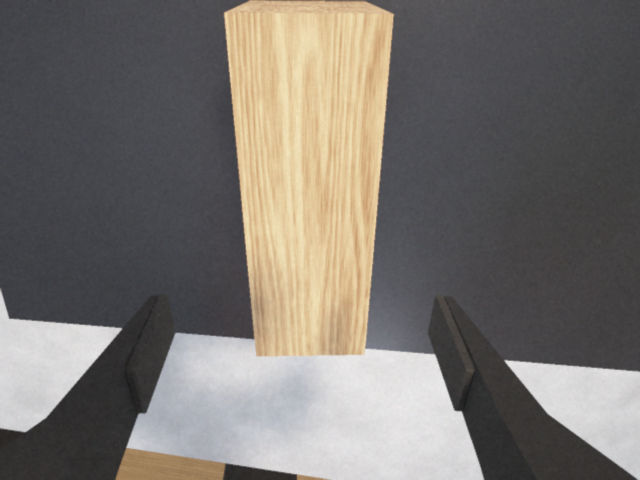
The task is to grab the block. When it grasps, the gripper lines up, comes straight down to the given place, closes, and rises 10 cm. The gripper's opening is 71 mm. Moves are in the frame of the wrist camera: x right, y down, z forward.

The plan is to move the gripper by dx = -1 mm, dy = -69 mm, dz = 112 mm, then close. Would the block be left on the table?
No.

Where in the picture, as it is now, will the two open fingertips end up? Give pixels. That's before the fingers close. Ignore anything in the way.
(242, 147) and (376, 149)

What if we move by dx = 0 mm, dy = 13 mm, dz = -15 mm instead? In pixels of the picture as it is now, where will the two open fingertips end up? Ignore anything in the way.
(151, 377) and (446, 376)

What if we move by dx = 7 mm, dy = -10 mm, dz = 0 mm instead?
(197, 275) and (455, 276)

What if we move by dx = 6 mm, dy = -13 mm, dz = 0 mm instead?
(195, 264) and (453, 265)

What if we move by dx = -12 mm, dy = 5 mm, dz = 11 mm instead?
(144, 325) and (382, 325)

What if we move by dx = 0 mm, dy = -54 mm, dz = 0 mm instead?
(172, 115) and (430, 119)

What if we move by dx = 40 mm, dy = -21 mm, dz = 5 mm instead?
(318, 237) and (563, 239)
